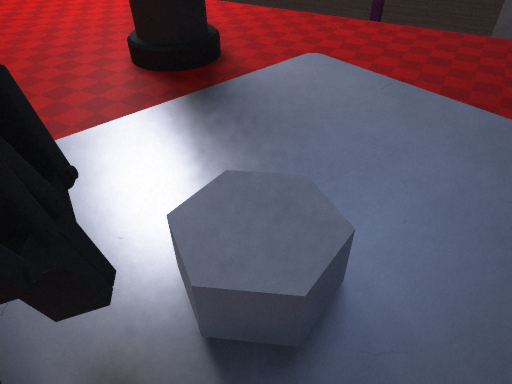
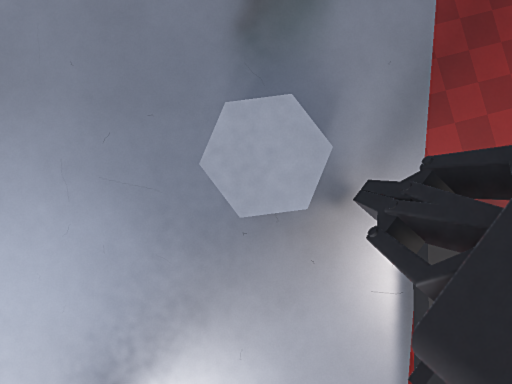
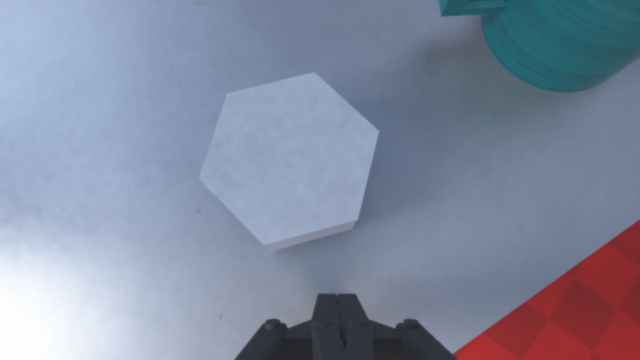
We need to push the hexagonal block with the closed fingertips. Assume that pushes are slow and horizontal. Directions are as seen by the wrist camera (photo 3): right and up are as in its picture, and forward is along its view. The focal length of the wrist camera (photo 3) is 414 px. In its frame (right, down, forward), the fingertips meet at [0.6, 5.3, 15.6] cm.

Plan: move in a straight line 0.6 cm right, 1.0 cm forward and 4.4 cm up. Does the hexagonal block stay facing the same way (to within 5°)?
No

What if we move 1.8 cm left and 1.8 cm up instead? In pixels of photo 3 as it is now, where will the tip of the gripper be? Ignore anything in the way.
[289, 272]

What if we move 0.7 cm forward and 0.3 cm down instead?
[336, 320]

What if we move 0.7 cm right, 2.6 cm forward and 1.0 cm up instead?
[350, 276]
